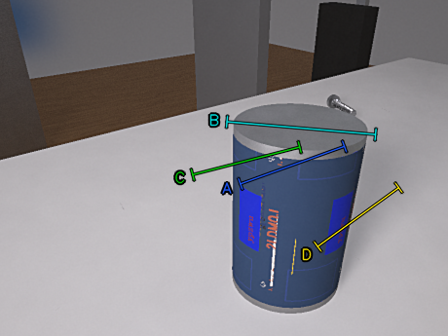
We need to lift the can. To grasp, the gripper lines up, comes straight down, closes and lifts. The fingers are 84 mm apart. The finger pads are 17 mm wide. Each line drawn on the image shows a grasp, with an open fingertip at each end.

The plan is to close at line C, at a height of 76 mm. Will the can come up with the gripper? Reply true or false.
false
